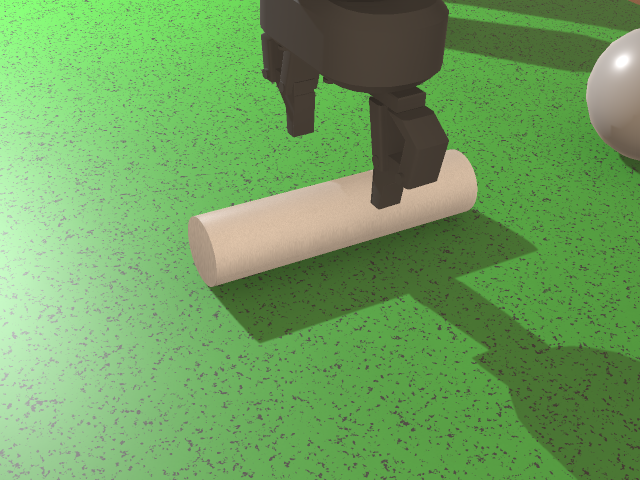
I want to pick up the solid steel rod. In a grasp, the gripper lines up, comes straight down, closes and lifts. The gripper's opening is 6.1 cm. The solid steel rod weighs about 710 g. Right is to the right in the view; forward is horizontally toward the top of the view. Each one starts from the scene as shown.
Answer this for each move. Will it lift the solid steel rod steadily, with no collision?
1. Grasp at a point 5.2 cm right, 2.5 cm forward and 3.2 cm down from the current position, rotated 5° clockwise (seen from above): No.
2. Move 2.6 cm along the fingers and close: Yes.
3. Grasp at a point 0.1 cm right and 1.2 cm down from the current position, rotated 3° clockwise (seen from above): No.
